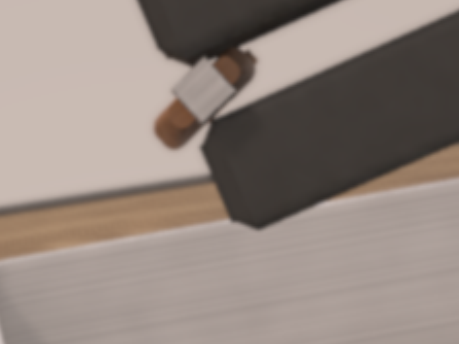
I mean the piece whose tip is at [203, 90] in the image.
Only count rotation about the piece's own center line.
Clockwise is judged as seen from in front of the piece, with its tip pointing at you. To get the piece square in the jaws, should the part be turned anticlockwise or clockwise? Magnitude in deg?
Clockwise, 19.8°

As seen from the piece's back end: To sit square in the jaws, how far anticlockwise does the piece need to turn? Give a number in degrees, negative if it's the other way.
+19.8

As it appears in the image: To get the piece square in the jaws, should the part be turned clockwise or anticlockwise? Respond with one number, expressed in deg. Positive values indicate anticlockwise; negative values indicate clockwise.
-19.8
